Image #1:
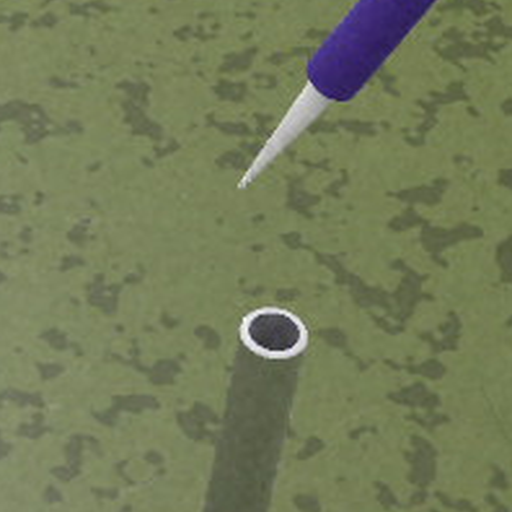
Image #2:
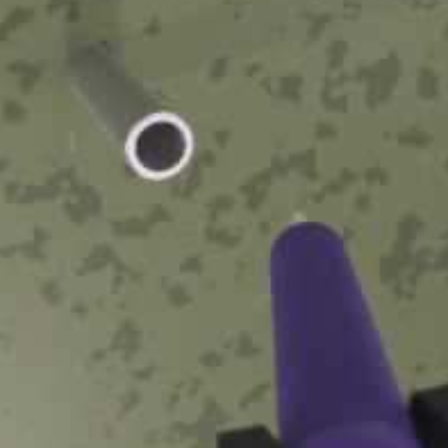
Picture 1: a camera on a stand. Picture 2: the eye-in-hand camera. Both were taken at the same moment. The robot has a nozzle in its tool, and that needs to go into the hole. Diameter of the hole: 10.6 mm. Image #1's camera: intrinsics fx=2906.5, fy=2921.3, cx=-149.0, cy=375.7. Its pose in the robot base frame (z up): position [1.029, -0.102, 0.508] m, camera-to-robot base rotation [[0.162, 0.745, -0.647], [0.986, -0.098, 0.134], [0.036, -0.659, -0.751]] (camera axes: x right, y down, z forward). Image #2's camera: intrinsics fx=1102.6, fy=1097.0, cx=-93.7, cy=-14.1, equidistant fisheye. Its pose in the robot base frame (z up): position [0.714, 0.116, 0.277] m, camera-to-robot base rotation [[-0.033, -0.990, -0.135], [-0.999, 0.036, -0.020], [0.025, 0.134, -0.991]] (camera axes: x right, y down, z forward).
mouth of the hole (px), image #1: [274, 331]
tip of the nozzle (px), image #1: [241, 186]
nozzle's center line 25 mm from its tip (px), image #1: [305, 109]
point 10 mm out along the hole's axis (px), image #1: [281, 298]
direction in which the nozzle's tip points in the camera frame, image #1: [-0.38, 0.52, 0.76]
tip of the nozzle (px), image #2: [297, 214]
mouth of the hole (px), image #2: [160, 146]
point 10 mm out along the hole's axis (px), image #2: [173, 160]
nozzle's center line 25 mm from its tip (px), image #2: [304, 245]
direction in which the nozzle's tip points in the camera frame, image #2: [0.30, 0.03, 0.95]
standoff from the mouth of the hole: 42.8 mm
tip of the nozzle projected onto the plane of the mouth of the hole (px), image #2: [222, 145]
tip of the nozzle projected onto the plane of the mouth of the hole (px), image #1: [212, 335]
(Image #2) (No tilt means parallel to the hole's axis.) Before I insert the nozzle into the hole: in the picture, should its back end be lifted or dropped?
Dropped
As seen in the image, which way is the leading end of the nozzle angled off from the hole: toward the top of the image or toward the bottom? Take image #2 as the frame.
bottom
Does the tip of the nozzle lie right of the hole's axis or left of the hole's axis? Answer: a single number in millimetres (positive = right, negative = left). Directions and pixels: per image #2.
12.9
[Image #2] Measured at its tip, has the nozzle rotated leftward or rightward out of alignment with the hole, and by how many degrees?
Rightward, 19°
